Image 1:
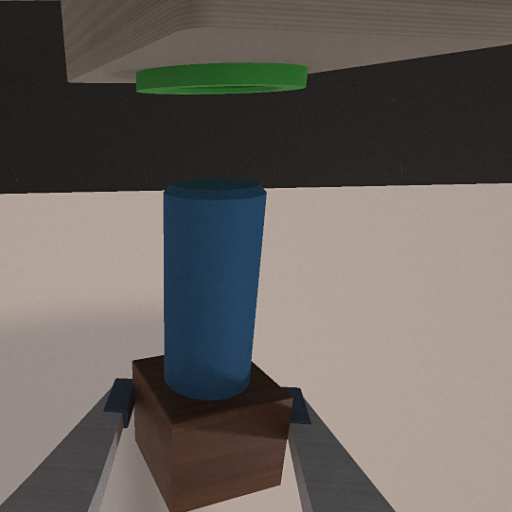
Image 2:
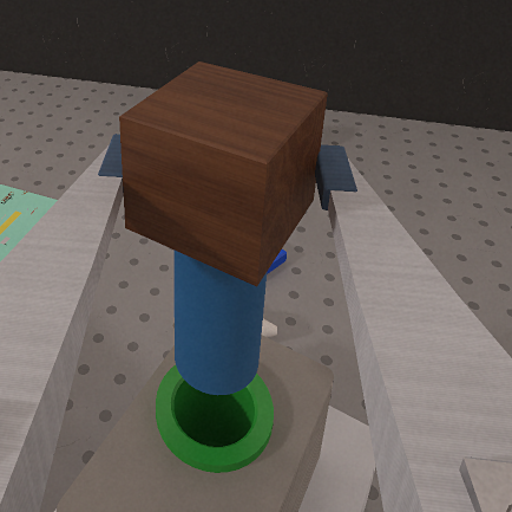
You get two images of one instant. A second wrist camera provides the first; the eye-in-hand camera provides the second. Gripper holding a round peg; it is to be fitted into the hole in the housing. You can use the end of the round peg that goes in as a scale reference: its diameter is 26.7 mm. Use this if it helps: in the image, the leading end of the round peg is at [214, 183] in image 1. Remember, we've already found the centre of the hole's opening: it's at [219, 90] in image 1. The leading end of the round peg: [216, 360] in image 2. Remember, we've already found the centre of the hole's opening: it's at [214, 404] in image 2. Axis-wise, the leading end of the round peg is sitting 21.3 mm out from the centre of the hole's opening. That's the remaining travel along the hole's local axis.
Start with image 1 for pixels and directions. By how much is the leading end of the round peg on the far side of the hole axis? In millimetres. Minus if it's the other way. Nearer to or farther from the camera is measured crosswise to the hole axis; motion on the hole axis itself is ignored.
+0.2
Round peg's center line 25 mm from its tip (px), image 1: [210, 276]
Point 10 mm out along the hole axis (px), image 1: [217, 136]
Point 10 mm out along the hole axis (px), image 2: [214, 384]
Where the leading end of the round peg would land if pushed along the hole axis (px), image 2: [214, 403]
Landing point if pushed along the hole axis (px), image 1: [218, 90]
